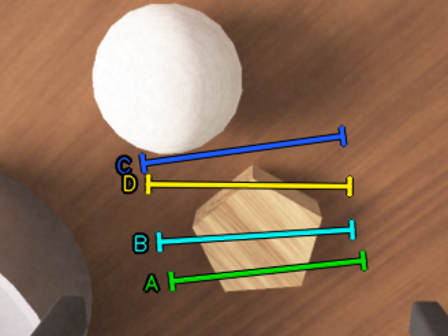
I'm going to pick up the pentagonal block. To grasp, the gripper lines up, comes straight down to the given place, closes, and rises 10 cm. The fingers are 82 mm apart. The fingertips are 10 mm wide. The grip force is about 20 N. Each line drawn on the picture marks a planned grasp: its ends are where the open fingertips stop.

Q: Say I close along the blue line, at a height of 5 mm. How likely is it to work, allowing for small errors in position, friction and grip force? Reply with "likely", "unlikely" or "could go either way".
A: unlikely
